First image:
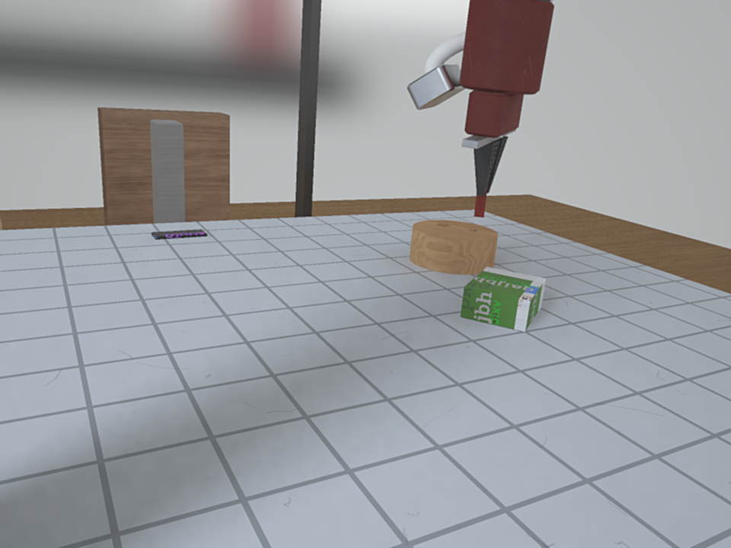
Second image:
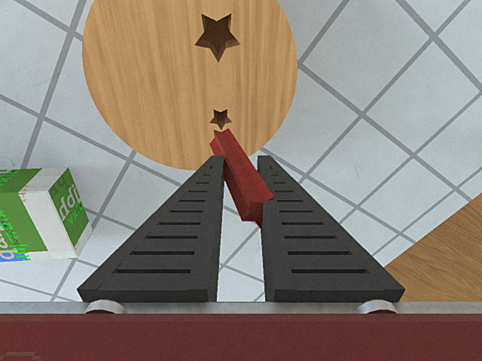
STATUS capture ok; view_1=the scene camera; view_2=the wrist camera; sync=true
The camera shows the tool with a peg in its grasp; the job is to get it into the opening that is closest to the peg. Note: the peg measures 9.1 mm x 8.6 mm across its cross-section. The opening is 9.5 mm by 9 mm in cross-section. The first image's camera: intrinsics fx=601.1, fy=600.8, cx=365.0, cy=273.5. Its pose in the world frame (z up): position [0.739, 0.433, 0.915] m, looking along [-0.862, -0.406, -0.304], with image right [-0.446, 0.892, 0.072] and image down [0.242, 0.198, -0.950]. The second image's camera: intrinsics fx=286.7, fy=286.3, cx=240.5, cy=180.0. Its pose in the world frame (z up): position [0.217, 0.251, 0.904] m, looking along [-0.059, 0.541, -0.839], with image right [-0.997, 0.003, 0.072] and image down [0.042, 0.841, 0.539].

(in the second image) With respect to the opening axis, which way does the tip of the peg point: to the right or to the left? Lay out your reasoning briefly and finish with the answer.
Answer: Tip at [221, 138]
30 mm back along its center line: [242, 176]
If it were straight, that would be at [223, 184]
The difference has a component of 19.1 px to the right
At about 3.62 px/mm, that's 19.1 / 3.62 = 5.3 mm
Its back end leans asin(5.3 / 30) = 10° that way, so its tip points to the left
Answer: left
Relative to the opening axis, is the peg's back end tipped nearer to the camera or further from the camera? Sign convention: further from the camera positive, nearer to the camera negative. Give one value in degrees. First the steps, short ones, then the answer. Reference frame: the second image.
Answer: Tip at [221, 138]
30 mm back along its center line: [242, 176]
If it were straight, that would be at [223, 184]
The difference has a component of 5.5 px nearer to the camera
At about 3.04 px/mm, that's 5.5 / 3.04 = 1.8 mm
Its back end leans asin(1.8 / 30) = 3° that way, so its tip points further from the camera
Answer: -3
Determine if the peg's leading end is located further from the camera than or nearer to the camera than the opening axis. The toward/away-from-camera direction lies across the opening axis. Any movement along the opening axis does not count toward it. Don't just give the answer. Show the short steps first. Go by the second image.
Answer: The second image: tip at [221, 138], opening at [220, 118]
The first image: tip at [478, 217], opening at [473, 230]
Let g be the gap along the axis, d the offset away from the second image's camera, and s the offset to the right in the second image
s ≈ 0.0 mm
In the second image it looks 7.2 mm out along the axis: 0.35 g + 0.94 d = 7.2
In the first image it looks 12.3 mm out along the axis: 0.98 g - 0.06 d + 0.21 s = 12.3
Solving: g = 12.7 mm, d = 2.9 mm
Answer: further
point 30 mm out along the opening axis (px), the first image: [478, 197]
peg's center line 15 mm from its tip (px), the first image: [480, 200]
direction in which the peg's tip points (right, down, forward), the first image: [-0.10, 0.99, 0.12]
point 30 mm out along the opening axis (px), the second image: [222, 153]
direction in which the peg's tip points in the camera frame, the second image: [-0.25, -0.47, 0.85]
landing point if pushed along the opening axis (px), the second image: [221, 125]
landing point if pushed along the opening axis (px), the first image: [476, 231]
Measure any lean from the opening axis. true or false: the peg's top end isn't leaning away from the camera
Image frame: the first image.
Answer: false
